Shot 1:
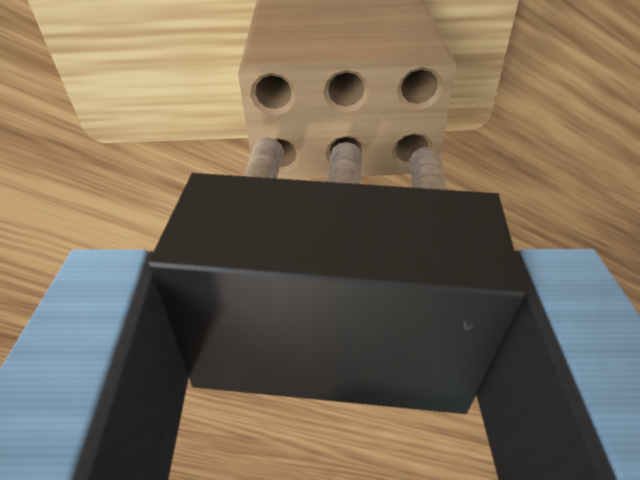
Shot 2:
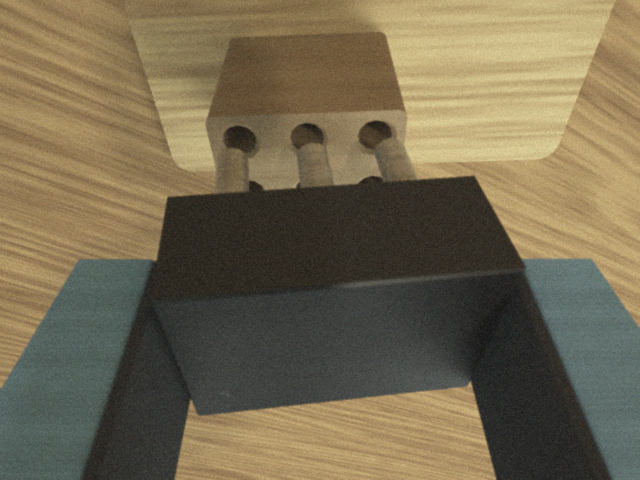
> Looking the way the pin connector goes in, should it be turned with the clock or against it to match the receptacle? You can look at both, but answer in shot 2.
Against it
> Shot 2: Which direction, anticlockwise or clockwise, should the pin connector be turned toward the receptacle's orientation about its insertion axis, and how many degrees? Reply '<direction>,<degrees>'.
anticlockwise,3
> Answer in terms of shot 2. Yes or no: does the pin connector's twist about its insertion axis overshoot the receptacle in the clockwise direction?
Yes
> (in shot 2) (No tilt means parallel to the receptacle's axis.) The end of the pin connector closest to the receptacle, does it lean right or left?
It leans left.
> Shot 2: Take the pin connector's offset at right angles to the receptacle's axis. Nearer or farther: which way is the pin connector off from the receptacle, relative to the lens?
Nearer
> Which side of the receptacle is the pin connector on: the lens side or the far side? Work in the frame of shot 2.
the lens side
